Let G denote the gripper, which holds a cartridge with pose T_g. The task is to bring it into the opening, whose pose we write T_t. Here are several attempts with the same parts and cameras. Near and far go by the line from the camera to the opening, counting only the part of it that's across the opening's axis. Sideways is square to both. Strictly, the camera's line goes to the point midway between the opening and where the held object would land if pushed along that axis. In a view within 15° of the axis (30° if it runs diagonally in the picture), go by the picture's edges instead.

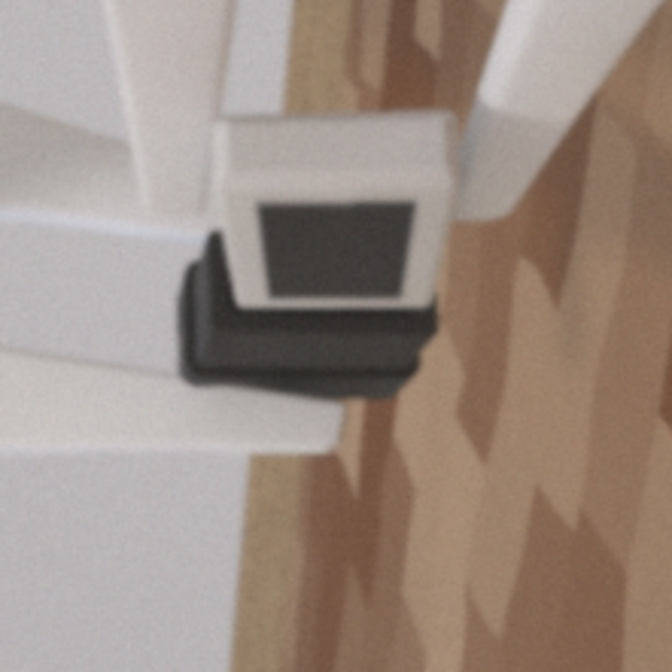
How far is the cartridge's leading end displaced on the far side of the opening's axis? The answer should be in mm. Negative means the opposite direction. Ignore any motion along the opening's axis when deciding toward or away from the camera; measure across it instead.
-1.9
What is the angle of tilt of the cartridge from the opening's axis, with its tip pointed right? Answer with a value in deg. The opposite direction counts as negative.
8
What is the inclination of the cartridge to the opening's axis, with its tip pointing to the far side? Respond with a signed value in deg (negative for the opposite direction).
5
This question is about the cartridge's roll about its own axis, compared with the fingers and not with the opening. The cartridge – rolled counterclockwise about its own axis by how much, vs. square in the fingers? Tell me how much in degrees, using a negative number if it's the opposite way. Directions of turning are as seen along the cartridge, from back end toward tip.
-1
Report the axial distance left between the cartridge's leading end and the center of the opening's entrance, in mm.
8.4

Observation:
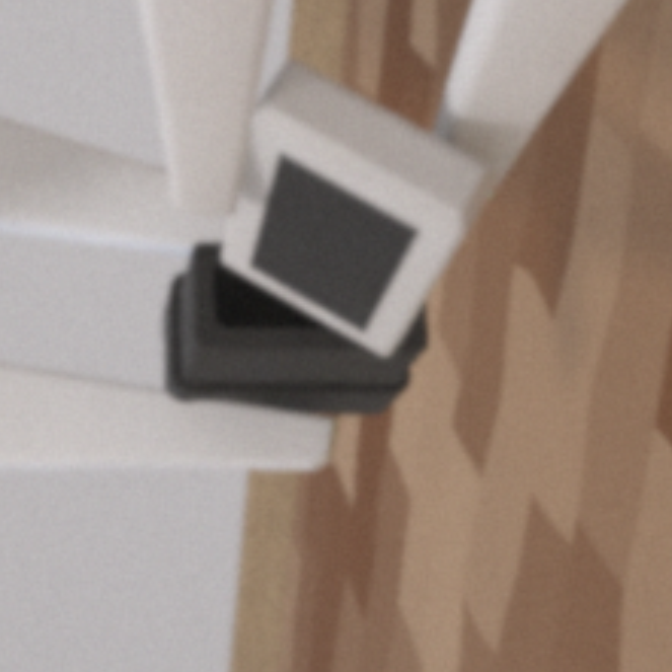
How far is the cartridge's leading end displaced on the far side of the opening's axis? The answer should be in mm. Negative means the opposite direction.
-0.3
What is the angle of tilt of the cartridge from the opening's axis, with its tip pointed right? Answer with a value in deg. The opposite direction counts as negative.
2
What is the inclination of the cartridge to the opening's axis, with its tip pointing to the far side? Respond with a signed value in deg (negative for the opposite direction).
0
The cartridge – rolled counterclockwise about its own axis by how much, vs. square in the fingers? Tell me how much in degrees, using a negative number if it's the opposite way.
-32
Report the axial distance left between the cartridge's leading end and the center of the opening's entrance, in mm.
5.1

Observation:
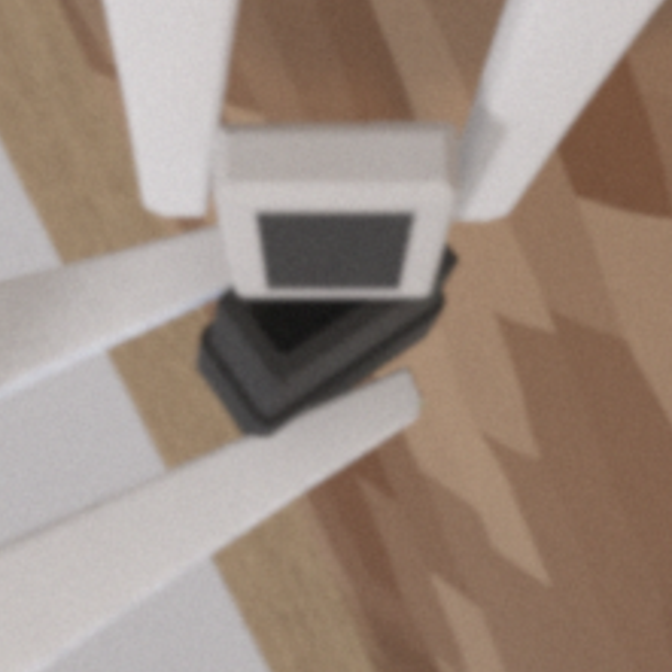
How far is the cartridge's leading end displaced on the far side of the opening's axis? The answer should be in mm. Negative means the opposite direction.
-1.8
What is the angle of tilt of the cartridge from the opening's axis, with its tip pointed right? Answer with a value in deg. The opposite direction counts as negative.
4
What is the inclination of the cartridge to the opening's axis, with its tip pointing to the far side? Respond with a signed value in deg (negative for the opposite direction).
7
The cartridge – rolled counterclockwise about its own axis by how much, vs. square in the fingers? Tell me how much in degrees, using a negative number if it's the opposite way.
-2
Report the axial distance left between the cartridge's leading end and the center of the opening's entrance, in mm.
8.4

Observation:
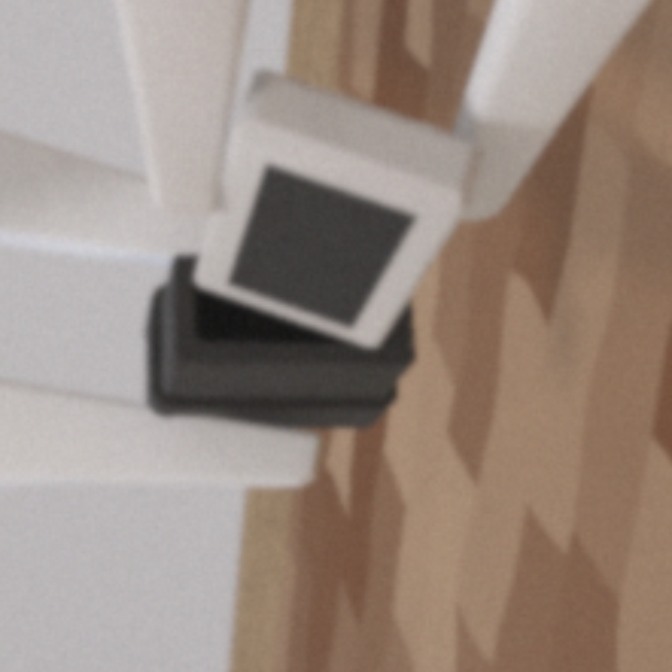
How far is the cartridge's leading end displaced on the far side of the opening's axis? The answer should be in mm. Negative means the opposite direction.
1.7
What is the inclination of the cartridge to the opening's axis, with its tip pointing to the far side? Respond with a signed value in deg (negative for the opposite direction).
-3
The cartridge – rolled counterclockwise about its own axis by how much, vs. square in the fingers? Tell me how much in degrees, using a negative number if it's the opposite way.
-20
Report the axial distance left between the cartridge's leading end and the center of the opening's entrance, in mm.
0.4

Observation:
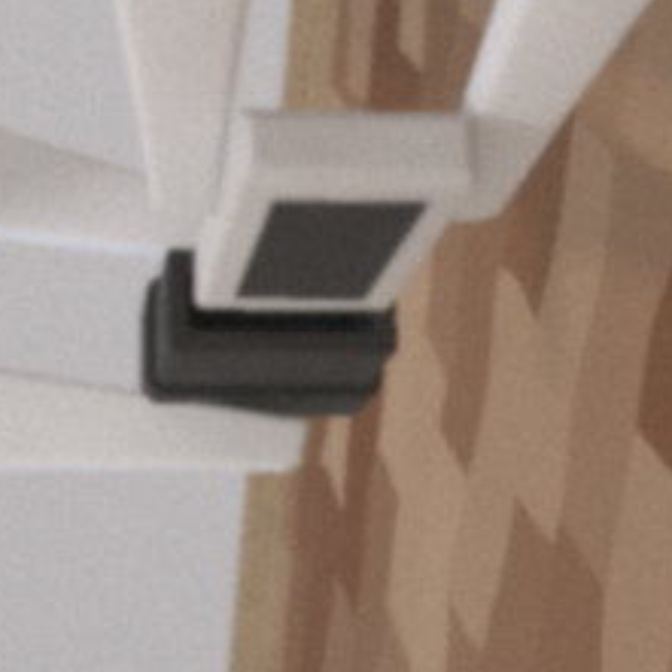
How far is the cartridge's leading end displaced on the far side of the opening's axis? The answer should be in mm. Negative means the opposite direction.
0.0
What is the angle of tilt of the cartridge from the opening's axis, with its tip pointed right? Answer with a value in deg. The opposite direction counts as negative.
0
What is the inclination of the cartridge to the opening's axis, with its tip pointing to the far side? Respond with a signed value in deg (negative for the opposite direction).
0
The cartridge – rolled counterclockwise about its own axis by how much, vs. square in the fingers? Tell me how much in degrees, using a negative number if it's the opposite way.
0
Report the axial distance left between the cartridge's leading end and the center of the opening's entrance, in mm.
8.3

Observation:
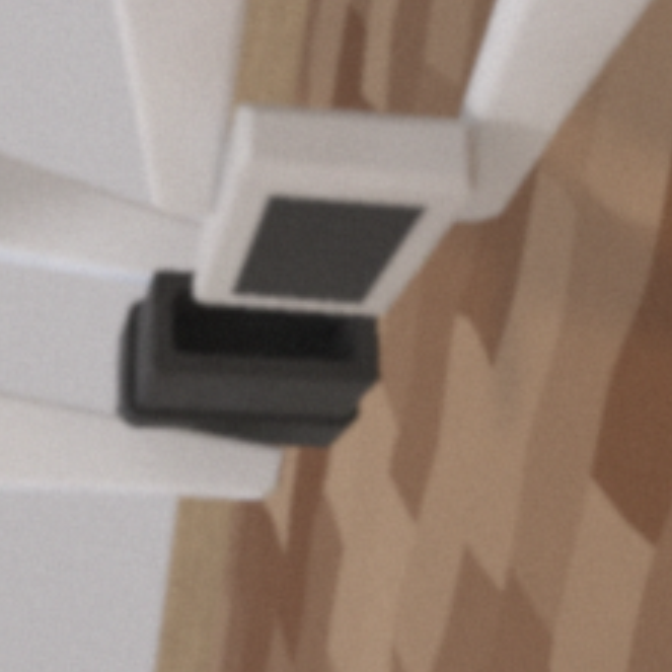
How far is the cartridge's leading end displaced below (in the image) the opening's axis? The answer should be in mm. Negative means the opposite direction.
-2.6
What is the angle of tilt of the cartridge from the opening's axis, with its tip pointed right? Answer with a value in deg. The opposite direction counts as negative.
3
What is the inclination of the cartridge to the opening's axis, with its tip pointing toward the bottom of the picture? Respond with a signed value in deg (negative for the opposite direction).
-1
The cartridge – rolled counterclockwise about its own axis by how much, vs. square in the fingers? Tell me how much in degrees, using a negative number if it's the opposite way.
-4
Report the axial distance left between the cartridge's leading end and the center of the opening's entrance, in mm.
10.4
